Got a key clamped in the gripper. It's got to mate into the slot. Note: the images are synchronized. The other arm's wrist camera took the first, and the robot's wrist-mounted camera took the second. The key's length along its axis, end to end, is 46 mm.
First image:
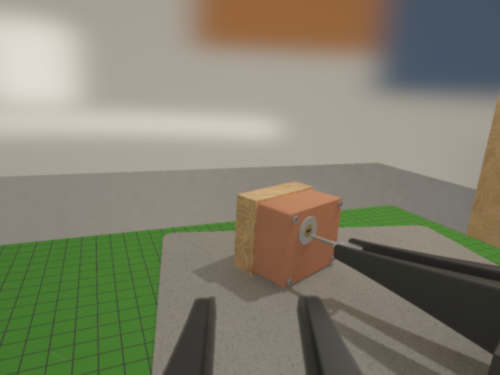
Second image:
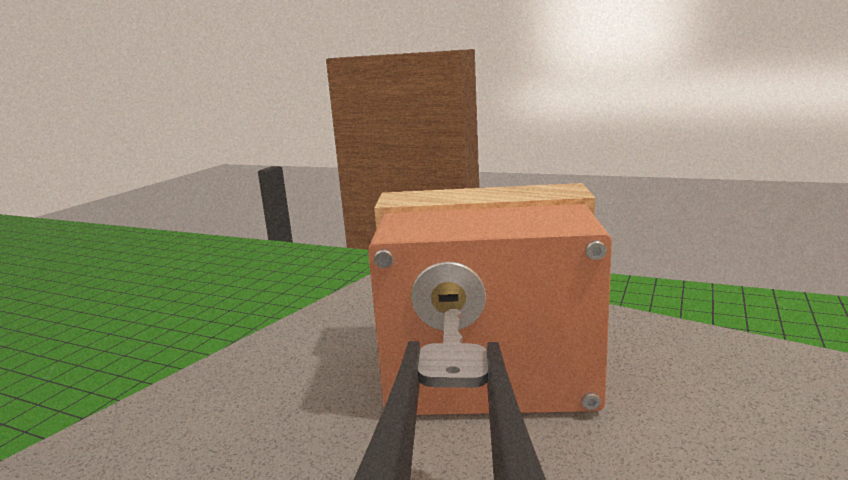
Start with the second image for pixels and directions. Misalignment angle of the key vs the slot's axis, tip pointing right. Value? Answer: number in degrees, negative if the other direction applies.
0

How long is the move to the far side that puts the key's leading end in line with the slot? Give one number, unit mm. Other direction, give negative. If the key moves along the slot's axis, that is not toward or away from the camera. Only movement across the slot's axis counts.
-4.1

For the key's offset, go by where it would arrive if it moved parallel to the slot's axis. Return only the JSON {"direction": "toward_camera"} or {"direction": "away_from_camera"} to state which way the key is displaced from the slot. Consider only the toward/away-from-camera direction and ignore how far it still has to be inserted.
{"direction": "away_from_camera"}

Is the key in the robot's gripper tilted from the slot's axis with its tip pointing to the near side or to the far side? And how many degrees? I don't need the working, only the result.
1° to the far side

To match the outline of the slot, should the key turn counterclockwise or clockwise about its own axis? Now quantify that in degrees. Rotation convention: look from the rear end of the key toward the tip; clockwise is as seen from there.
2° counterclockwise

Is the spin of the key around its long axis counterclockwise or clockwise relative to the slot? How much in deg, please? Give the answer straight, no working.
2° clockwise
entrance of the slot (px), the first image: (308, 230)
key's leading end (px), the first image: (311, 235)
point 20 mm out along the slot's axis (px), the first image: (327, 238)
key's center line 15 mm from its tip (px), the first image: (325, 240)
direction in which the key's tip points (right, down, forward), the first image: [-0.71, -0.20, 0.68]
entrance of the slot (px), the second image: (448, 298)
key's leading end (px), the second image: (454, 311)
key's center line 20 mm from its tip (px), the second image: (453, 338)
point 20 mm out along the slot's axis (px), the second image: (447, 324)
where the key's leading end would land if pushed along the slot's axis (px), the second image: (454, 308)
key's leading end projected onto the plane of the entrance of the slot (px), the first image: (309, 234)

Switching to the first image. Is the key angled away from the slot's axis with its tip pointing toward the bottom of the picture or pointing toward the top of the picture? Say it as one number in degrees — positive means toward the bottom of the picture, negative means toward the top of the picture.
+1

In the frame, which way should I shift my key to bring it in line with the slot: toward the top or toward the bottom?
top
